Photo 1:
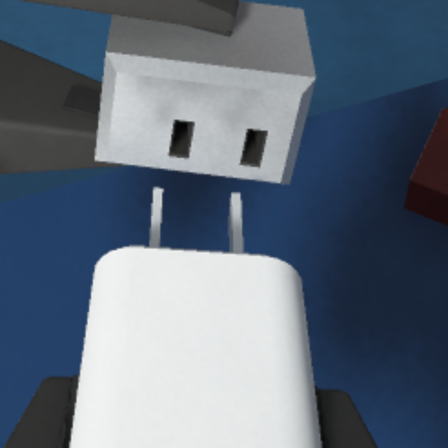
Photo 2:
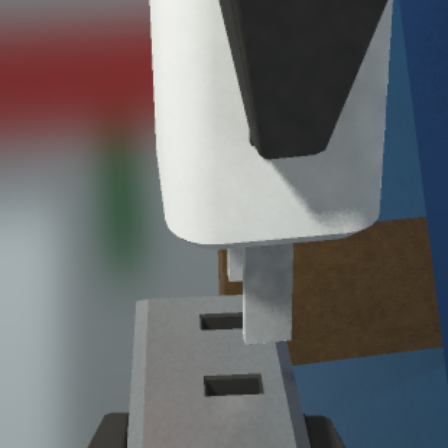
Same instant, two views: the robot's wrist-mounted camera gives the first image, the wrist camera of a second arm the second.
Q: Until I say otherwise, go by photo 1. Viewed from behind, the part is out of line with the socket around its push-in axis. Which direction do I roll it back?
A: Clockwise
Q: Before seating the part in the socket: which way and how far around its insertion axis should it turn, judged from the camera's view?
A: clockwise 4.4°
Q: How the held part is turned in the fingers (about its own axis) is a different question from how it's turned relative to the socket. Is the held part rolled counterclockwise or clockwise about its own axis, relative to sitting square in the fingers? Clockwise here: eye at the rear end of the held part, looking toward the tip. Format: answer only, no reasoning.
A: clockwise
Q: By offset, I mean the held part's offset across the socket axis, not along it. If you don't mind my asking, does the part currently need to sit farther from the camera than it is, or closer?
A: closer
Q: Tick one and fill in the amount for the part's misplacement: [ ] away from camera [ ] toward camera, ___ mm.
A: Away from camera, 3.4 mm
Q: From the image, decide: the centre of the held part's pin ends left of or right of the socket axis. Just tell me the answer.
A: left
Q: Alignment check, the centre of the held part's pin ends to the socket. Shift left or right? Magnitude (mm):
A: right, 3.7 mm
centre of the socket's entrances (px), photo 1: (217, 143)
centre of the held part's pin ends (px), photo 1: (195, 203)
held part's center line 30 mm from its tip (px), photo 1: (193, 371)
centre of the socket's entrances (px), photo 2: (229, 351)
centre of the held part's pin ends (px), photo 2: (257, 307)
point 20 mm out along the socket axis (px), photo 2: (228, 238)
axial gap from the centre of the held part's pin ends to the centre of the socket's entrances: 10.5 mm
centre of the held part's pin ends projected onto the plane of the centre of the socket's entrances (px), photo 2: (257, 366)
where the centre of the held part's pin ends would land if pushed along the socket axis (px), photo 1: (196, 158)
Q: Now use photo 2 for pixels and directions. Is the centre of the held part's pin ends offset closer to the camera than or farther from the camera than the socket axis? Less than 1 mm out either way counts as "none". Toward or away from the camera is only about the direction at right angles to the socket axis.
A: closer
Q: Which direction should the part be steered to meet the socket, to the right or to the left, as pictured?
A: It should be steered to the left.
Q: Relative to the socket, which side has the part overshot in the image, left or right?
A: Right
